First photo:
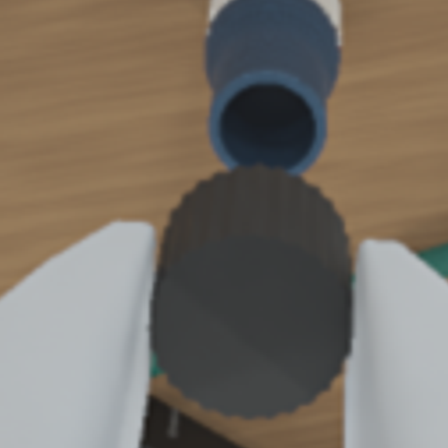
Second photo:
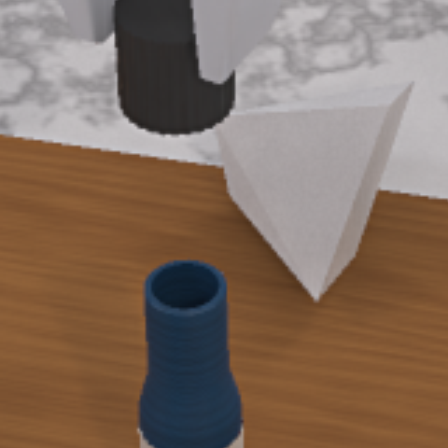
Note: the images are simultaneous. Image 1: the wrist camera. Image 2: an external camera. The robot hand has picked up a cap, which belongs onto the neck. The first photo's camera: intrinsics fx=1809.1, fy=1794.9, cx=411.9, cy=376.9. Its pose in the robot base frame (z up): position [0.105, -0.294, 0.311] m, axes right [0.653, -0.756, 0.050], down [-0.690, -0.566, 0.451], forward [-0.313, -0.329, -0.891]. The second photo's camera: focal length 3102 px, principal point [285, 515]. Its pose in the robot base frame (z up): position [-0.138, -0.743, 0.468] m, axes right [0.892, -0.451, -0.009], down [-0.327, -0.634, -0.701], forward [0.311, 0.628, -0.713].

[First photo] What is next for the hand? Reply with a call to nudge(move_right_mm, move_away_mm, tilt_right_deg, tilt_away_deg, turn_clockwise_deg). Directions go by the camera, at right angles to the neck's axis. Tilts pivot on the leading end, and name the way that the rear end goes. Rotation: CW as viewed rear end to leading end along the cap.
nudge(0.3, 0.5, 0, 0, 0)
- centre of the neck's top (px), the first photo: [267, 129]
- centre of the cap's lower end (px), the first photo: [256, 253]
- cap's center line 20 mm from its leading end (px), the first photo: [251, 329]
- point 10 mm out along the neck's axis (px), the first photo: [265, 154]
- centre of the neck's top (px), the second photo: [185, 286]
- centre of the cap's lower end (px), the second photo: [177, 99]
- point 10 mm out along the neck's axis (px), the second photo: [183, 245]
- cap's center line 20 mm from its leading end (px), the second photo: [173, 7]
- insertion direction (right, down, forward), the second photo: [0.01, 0.70, 0.71]
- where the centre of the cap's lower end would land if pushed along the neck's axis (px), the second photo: [184, 284]
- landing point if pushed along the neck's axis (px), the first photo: [265, 125]
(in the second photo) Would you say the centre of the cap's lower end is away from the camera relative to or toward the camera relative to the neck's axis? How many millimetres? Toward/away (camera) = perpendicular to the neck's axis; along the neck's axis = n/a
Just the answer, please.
away, 1 mm
